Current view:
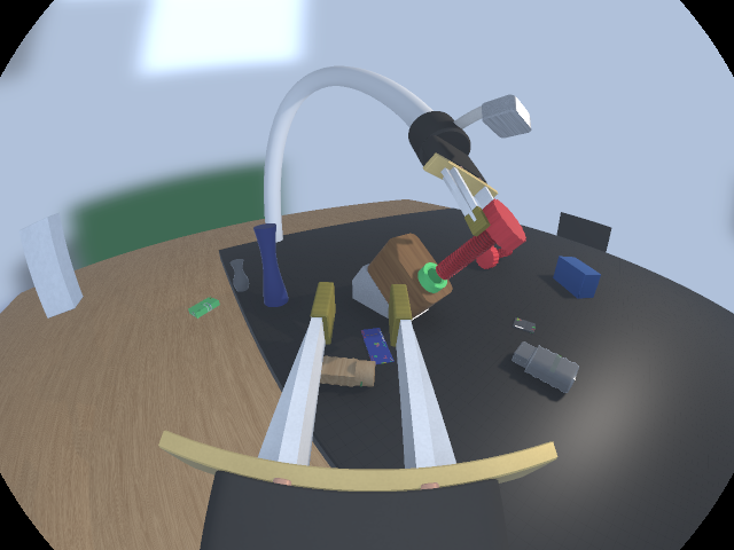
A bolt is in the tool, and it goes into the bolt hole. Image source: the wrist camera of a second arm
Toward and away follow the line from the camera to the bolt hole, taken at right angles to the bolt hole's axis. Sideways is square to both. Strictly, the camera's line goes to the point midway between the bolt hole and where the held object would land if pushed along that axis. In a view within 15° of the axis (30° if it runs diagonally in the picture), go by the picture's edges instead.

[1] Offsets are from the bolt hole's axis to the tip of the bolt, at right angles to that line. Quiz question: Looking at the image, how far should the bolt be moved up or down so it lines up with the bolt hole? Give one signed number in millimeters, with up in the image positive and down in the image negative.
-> +2.3 mm
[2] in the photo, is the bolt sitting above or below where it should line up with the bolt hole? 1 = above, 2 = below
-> 2
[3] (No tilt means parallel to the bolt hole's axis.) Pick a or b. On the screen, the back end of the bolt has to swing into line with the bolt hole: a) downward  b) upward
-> b
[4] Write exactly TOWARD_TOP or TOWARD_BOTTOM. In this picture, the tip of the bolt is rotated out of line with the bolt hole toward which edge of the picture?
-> TOWARD_TOP
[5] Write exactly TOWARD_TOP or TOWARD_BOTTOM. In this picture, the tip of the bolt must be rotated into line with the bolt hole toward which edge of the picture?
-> TOWARD_BOTTOM
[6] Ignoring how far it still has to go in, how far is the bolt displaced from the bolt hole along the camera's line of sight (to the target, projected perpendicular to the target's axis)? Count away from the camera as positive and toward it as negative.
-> -6.9 mm
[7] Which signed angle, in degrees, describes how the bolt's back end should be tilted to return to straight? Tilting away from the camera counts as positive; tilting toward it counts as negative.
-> -5°
